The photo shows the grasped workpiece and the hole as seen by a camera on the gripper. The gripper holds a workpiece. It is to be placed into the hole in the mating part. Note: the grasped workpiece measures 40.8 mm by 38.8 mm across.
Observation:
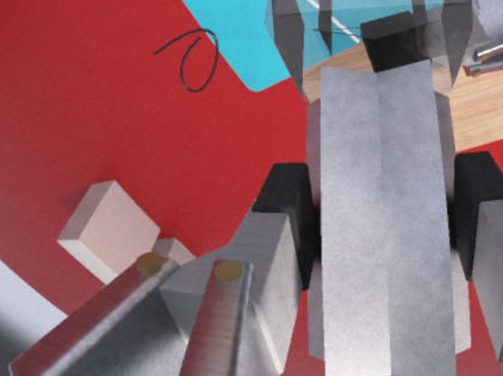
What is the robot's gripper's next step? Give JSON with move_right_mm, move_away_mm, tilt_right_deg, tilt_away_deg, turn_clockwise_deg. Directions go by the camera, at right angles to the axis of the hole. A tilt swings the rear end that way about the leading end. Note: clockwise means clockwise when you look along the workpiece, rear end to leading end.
{"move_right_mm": -0.1, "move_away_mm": 0.0, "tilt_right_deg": 0, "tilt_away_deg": 0, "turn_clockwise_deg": 0}

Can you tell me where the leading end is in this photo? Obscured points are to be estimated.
[377, 92]

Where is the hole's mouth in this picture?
[375, 64]

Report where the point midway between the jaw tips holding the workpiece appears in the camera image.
[383, 200]

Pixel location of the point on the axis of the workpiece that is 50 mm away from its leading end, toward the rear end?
[387, 284]

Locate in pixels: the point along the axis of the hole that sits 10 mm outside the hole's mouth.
[377, 97]

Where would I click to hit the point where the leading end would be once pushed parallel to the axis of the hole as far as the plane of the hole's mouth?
[375, 64]
